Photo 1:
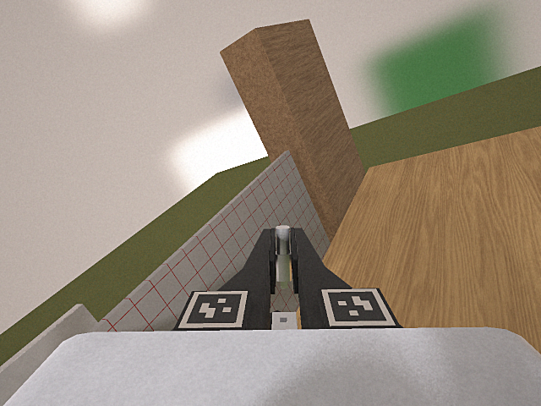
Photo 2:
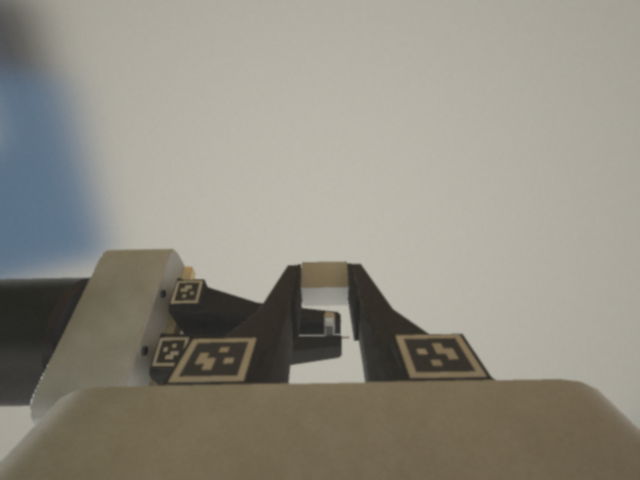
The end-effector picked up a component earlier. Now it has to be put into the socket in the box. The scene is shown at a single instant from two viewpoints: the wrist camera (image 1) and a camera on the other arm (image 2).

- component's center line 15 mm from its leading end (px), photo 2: (329, 327)
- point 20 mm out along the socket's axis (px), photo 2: (330, 314)
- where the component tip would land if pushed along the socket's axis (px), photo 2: (329, 292)
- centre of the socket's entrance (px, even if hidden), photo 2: (330, 294)
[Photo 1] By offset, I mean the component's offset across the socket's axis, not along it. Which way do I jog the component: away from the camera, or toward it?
away
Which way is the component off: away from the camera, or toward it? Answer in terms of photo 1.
toward
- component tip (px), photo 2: (329, 314)
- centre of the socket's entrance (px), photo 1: (283, 319)
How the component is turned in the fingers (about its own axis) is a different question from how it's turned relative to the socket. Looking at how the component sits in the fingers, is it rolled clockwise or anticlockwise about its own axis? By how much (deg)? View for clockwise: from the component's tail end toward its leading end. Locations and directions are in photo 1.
Hard to tell from this view: probably between 6 deg clockwise and 29 deg anticlockwise. I'd look again from closer, or from another side.
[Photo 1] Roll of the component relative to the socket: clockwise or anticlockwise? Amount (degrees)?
Can't tell exactly from this view: somewhere between 27 deg clockwise and 8 deg anticlockwise. I'd look again from closer, or from another side.
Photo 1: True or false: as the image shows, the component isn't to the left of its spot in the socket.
True
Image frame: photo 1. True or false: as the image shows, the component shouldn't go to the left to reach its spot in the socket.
False
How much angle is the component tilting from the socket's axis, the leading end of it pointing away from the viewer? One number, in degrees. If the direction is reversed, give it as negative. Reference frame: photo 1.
0
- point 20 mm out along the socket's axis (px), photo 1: (282, 289)
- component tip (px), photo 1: (284, 286)
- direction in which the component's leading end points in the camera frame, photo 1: [0.04, 0.96, 0.29]
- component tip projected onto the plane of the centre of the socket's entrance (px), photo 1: (285, 320)
